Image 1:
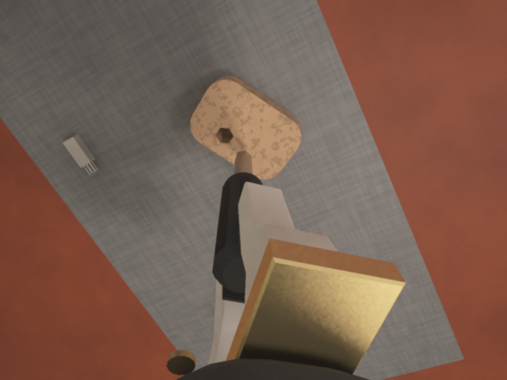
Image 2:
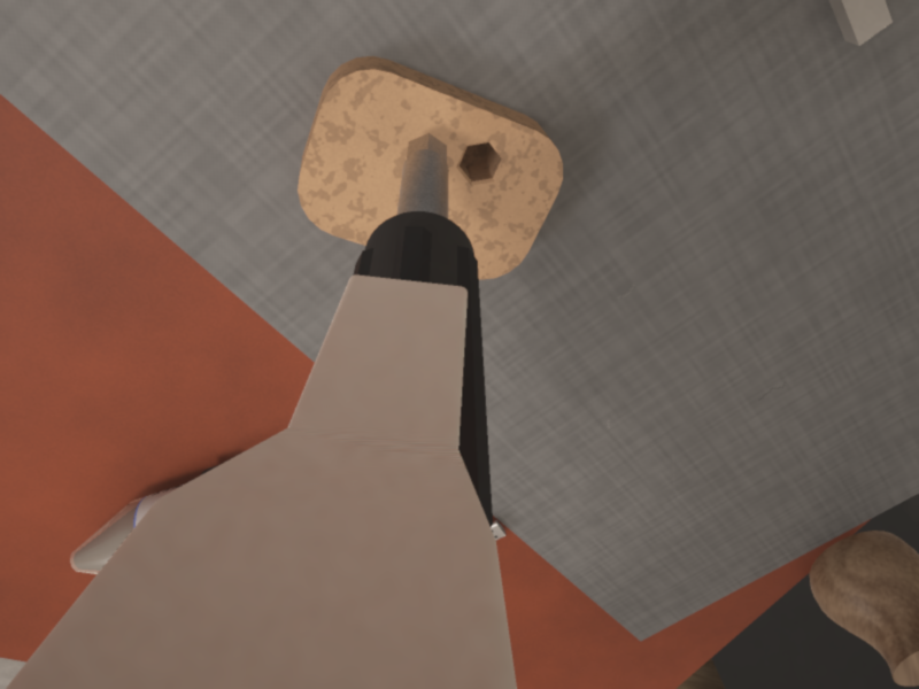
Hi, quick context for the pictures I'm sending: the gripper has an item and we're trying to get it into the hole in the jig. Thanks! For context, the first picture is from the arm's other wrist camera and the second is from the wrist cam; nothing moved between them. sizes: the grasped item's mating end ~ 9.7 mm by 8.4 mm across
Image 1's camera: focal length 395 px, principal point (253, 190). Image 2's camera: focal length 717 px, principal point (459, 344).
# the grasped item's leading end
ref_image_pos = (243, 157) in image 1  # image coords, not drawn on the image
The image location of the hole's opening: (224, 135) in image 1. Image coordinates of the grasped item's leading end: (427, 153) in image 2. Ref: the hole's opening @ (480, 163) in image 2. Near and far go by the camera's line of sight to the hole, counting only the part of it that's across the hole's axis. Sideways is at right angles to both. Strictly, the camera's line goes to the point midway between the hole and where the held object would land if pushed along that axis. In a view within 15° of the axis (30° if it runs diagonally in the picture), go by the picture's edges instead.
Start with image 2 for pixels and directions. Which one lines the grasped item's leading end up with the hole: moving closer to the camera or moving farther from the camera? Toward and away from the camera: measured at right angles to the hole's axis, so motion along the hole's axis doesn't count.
Farther
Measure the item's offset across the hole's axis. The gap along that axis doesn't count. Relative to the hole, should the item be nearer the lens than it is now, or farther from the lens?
Farther
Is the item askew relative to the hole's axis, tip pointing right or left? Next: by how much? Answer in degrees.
Right, 7°
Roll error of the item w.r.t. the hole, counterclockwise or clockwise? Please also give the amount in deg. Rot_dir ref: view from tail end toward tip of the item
Counterclockwise, 17°
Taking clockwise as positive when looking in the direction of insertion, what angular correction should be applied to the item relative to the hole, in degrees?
17°
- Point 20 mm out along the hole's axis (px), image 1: (217, 147)
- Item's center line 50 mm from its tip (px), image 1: (243, 194)
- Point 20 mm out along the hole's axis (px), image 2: (494, 195)
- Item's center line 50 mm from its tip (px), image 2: (418, 271)
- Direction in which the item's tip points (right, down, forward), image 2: [-0.01, -0.60, 0.80]
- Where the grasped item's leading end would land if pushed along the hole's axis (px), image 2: (422, 137)
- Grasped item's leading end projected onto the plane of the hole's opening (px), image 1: (245, 151)
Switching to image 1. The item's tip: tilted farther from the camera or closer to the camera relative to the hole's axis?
Farther
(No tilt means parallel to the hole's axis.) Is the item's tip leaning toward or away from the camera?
It's leaning away from the camera.
